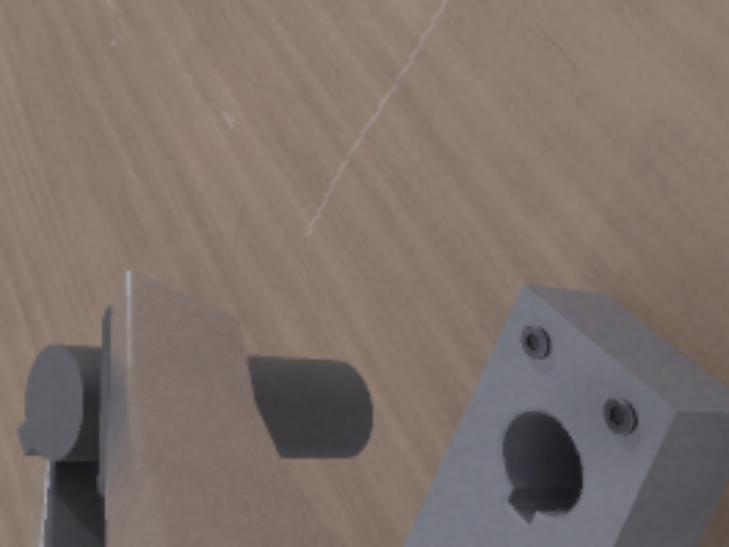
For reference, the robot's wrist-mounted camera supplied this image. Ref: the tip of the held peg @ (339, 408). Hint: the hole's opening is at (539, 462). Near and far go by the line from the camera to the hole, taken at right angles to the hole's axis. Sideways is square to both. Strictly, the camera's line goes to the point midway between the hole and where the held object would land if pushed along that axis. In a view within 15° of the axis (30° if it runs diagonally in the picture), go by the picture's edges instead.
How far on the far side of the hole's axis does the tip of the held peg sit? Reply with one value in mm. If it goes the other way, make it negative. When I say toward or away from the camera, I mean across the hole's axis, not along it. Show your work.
Tip at (339, 408), hole at (539, 462)
Gap along the axis ≈ 30.2 mm
Pushed straight in, it lands at (476, 411)
Its miss has a component of 53.9 px to the far side
Scale that way ≈ 5.92 px/mm
Offset = 53.9 / 5.92 = 9.1 mm
=> 9.1

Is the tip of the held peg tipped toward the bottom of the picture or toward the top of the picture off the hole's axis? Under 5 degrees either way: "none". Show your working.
Tip at (339, 408)
30 mm back along its center line: (174, 404)
If it were straight, that would be at (174, 404)
The difference has a component of 0.0 px toward the top of the picture
At about 9.51 px/mm, that's 0.0 / 9.51 = 0.0 mm
Its tail end leans asin(0.0 / 30) = 0° that way
=> none

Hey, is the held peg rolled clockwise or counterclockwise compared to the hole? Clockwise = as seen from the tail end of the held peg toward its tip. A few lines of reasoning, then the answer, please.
Across its tip, its midline runs from (318, 368) to (362, 450)
Matched to the hole, that would run from (313, 377) to (368, 441)
So it's rolled about 16° clockwise
=> clockwise

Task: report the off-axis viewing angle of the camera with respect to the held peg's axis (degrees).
42 degrees
